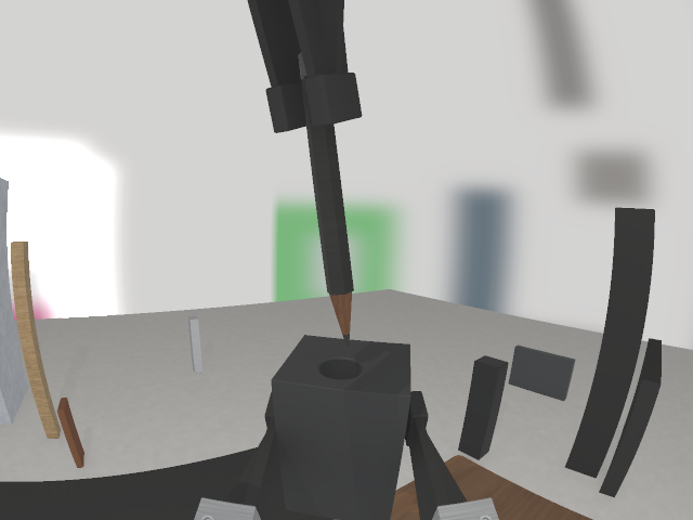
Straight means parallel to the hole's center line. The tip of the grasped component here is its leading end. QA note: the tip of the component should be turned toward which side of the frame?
Left
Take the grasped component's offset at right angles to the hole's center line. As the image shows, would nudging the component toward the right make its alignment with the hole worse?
Yes
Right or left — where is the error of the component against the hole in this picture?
Right
